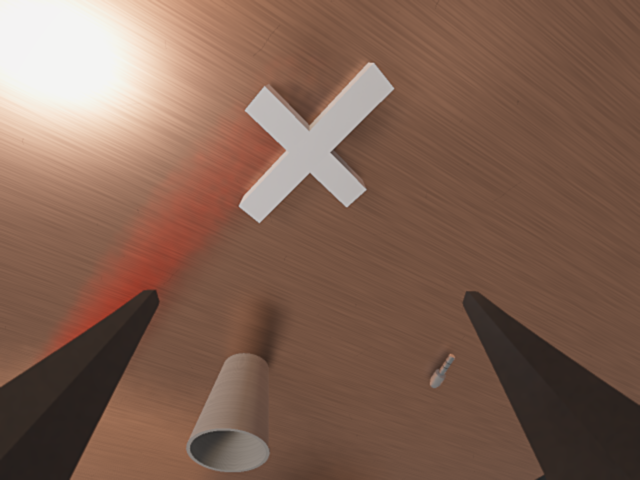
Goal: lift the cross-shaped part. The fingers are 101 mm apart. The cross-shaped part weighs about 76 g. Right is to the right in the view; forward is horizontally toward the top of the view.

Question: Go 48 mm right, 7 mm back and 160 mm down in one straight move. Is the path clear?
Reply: No
